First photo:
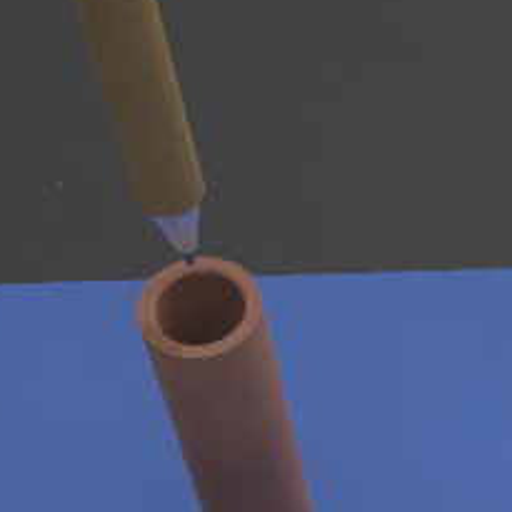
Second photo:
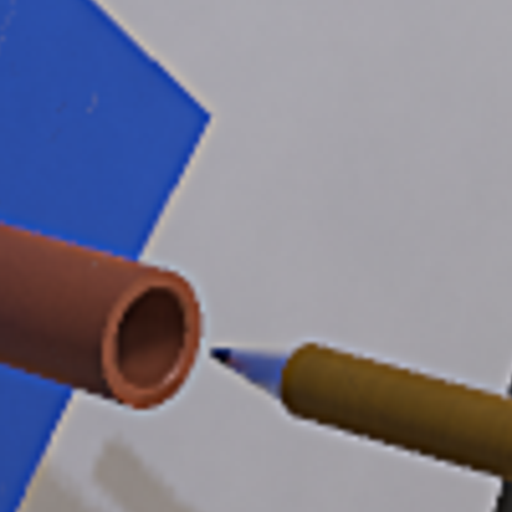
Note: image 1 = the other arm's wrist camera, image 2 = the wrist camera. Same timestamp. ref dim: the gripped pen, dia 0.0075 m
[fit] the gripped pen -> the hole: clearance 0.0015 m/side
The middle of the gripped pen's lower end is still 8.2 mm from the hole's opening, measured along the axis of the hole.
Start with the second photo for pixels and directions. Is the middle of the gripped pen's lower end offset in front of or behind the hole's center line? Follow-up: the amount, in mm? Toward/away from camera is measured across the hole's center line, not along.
0 mm
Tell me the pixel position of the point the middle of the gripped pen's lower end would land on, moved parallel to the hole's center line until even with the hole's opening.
(156, 335)
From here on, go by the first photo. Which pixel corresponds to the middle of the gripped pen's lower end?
(191, 263)
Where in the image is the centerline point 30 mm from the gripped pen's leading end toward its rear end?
(137, 77)
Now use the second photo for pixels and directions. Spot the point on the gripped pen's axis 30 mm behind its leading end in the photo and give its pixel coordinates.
(441, 419)
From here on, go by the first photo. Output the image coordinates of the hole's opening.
(199, 306)
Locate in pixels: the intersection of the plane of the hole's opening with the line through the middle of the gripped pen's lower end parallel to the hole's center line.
(203, 307)
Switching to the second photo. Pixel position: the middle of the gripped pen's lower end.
(212, 352)
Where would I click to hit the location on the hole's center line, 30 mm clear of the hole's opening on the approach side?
(371, 405)
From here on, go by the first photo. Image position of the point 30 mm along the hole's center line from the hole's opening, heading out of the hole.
(148, 132)
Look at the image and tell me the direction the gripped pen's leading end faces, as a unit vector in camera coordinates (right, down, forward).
[0.00, 0.46, 0.89]
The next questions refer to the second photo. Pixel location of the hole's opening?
(153, 340)
